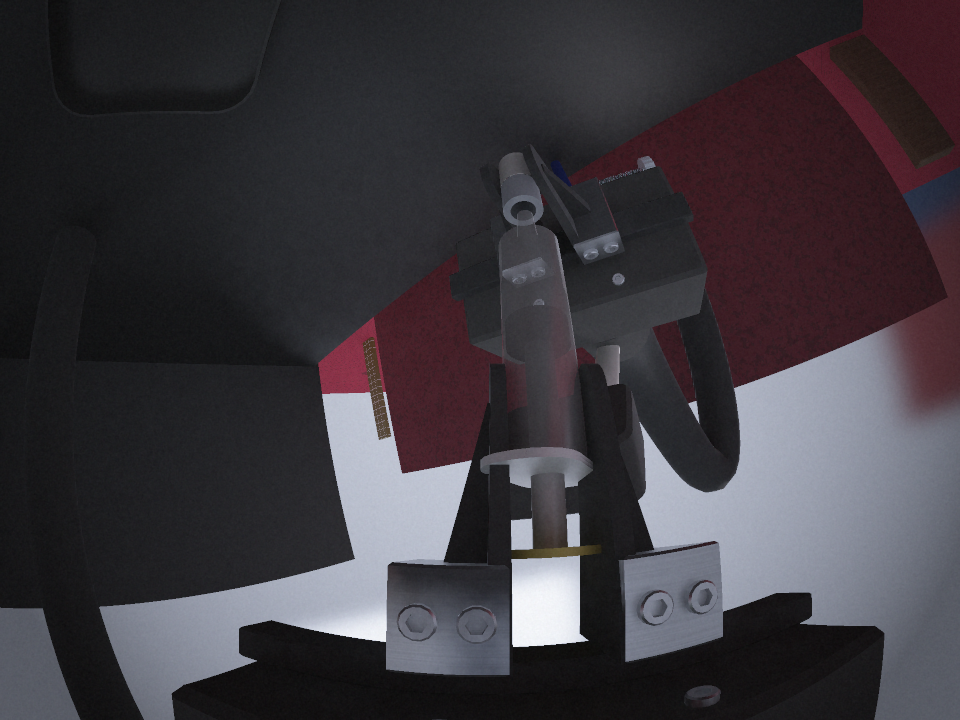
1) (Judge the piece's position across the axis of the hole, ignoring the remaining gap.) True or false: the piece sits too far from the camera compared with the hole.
True

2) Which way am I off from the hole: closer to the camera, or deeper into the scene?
Deeper into the scene.
